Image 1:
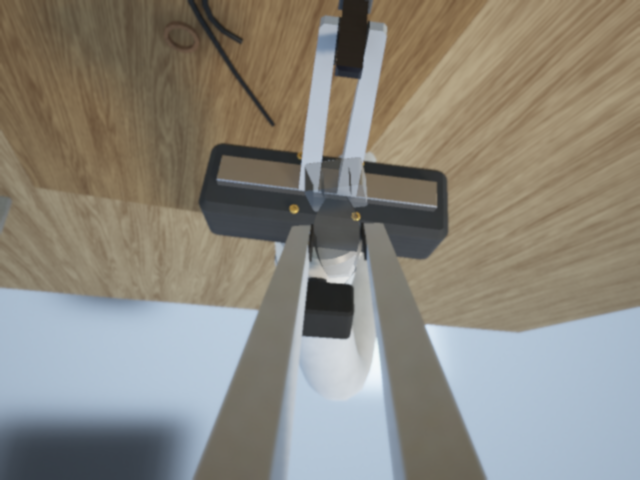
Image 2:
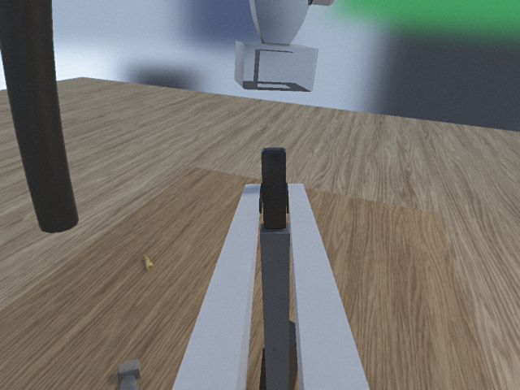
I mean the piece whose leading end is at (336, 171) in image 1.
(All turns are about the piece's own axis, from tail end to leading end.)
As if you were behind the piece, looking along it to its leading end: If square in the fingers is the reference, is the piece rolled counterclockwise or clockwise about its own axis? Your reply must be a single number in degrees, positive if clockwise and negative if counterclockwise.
-9

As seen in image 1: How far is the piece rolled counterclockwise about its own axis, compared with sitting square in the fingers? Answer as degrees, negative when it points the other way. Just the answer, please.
+9

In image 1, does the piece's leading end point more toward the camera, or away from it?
away

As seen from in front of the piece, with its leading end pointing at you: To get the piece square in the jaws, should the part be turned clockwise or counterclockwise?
counterclockwise
